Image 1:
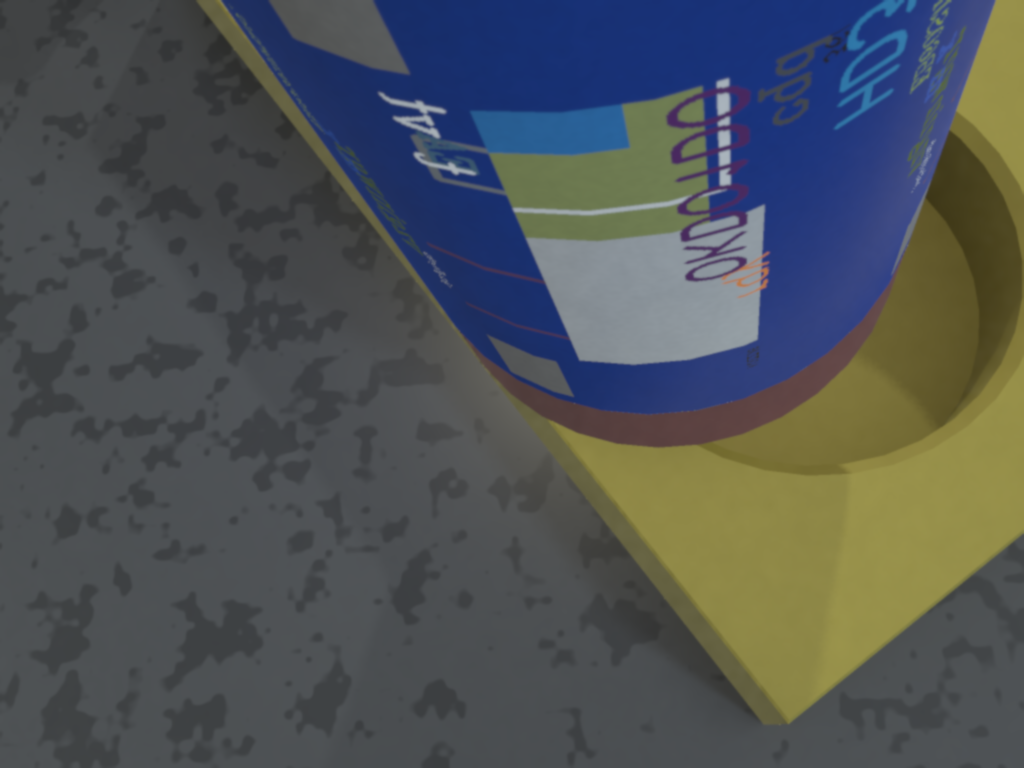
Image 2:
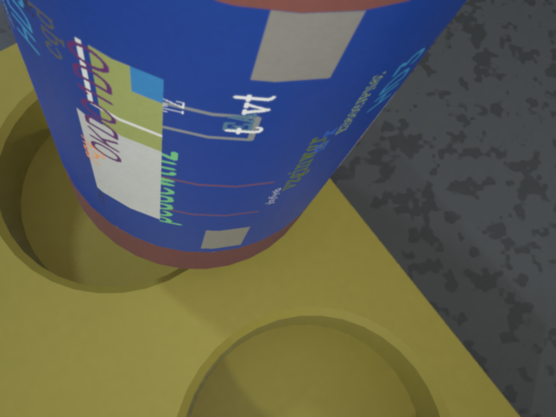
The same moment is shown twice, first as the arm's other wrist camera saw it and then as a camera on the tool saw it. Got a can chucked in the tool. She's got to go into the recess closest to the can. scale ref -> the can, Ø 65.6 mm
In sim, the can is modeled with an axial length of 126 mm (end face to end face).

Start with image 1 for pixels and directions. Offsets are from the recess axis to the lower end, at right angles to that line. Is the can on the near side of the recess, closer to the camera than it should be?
Yes
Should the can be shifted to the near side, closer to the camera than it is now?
No
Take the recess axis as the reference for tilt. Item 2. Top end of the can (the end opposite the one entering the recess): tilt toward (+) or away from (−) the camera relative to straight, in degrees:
2.5°
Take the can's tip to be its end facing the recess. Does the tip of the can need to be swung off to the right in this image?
No.
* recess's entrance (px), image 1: (802, 251)
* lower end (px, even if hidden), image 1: (663, 234)
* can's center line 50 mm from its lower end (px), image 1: (631, 25)
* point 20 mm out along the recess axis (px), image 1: (828, 189)
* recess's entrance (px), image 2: (118, 167)
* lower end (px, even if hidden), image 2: (195, 150)
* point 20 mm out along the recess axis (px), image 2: (103, 136)
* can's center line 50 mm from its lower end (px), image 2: (213, 39)
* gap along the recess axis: 10.3 mm
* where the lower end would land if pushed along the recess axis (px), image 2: (197, 165)
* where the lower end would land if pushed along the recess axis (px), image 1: (659, 263)
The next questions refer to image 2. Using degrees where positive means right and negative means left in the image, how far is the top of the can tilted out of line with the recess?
6.7°
